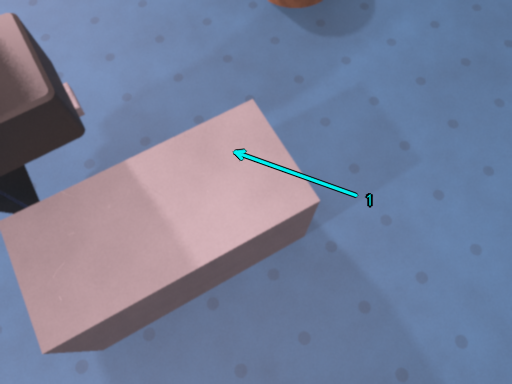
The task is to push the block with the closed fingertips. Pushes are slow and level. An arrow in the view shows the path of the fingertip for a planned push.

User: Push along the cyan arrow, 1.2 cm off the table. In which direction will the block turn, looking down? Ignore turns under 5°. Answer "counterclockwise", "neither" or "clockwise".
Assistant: counterclockwise
